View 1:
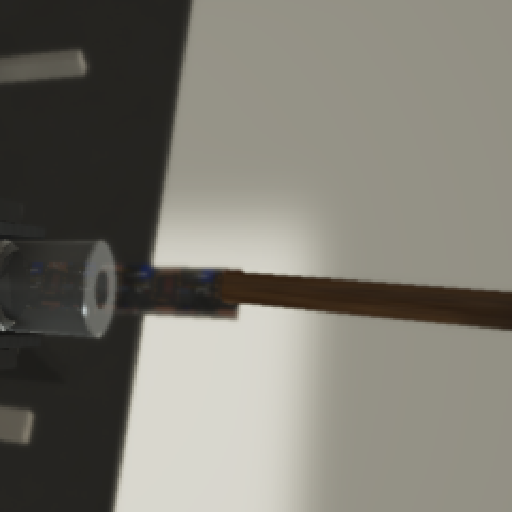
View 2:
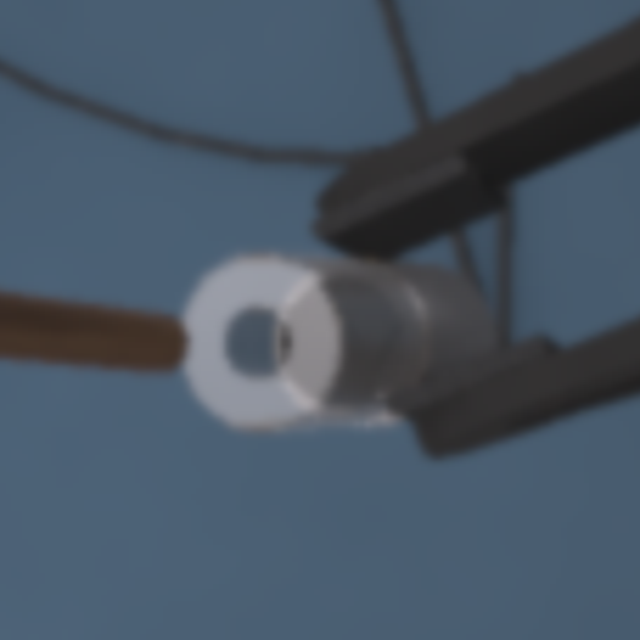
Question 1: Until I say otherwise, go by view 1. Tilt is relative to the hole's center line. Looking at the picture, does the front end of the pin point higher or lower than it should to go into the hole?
higher
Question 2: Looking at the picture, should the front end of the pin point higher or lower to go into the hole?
lower
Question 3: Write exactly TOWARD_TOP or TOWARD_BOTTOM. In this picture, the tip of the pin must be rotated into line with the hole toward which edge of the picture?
TOWARD_BOTTOM
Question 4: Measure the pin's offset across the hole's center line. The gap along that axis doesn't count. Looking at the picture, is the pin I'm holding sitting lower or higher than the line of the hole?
higher
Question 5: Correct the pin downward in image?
Yes
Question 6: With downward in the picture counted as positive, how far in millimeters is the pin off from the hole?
-1.4 mm
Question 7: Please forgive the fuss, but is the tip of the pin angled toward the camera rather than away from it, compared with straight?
No
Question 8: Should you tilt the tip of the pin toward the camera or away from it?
toward
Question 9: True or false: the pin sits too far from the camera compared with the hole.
False
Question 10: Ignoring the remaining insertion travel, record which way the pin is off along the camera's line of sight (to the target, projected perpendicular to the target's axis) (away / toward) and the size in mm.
Toward, 2.7 mm
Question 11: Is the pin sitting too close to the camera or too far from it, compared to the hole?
Too close
